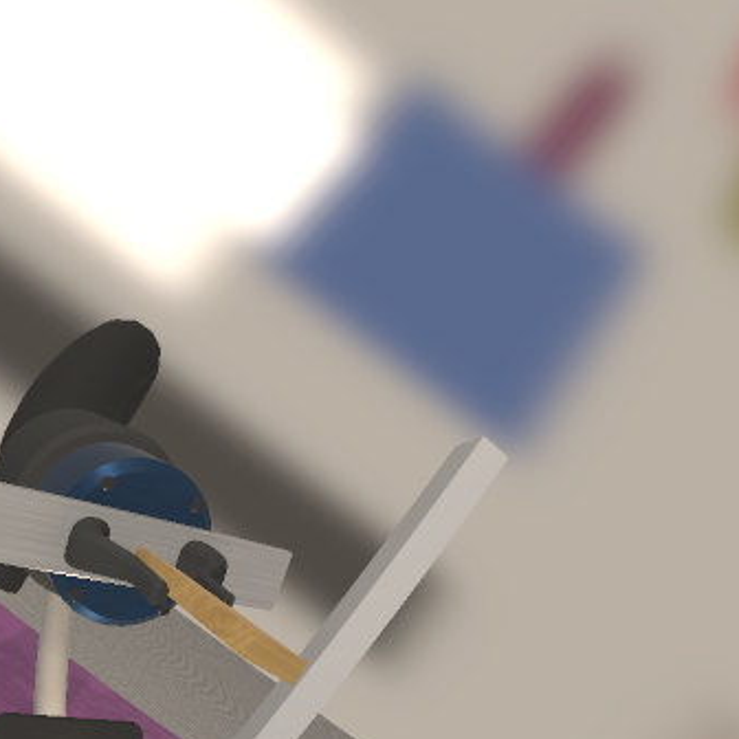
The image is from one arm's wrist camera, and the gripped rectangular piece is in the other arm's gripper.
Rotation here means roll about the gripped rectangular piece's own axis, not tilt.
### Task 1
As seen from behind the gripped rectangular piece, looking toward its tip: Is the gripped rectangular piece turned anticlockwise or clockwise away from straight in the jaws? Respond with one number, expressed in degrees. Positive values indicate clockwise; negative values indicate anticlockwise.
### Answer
-18.4
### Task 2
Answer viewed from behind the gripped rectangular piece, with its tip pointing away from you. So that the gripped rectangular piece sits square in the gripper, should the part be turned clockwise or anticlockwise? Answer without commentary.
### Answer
clockwise
